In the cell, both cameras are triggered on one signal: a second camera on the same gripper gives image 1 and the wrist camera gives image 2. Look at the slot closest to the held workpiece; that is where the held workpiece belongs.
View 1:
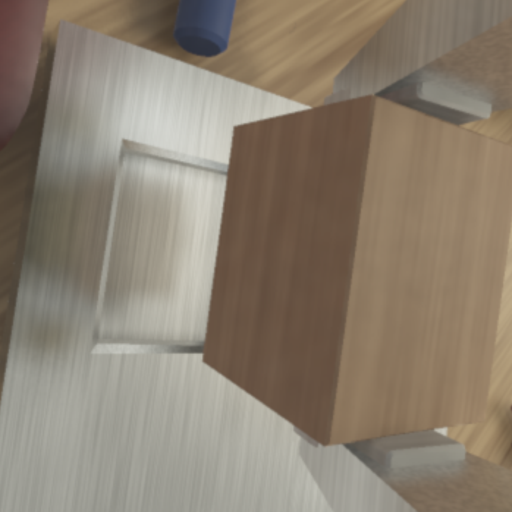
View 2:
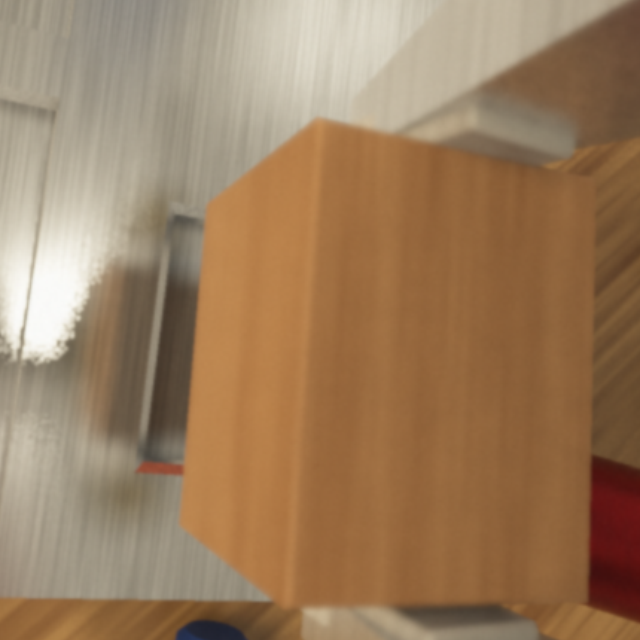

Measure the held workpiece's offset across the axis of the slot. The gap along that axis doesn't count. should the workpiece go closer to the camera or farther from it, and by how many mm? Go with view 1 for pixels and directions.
closer to the camera, 6 mm
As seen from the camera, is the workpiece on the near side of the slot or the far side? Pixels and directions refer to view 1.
far
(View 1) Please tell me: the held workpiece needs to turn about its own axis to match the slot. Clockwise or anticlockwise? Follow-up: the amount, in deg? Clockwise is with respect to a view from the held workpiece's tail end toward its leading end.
Clockwise, 1°
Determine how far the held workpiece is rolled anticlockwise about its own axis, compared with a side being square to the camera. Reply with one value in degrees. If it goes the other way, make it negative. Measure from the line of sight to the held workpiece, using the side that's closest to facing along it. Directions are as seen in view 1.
3
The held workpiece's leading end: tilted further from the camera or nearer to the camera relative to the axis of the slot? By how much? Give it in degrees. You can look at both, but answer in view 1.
0°
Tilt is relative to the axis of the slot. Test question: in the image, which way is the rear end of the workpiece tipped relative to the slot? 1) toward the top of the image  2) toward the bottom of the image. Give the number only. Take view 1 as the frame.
2
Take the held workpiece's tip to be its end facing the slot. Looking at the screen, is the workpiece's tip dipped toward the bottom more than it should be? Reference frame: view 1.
No
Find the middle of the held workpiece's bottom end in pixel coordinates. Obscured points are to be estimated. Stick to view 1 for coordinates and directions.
[288, 251]
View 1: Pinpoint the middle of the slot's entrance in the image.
[184, 254]
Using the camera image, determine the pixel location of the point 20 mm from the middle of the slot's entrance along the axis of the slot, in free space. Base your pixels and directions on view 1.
[218, 259]
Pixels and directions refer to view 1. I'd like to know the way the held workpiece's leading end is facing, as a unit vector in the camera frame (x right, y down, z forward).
[-0.51, -0.07, 0.86]
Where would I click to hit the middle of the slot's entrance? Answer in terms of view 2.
[253, 348]
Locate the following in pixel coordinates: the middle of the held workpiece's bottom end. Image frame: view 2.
[302, 371]
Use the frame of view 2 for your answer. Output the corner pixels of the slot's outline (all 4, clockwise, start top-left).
[177, 211], [350, 244], [325, 476], [144, 463]
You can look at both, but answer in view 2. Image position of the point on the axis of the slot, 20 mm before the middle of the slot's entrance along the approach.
[291, 349]
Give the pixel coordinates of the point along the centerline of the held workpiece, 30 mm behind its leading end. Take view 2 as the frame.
[417, 369]
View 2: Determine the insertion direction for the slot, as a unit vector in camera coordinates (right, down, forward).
[-0.31, 0.04, 0.95]
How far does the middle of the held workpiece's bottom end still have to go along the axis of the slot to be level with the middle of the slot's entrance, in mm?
39 mm
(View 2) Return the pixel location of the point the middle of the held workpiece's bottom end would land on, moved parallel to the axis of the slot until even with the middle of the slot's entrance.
[223, 363]
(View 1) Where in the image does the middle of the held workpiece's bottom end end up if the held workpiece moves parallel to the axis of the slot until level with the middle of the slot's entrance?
[205, 242]
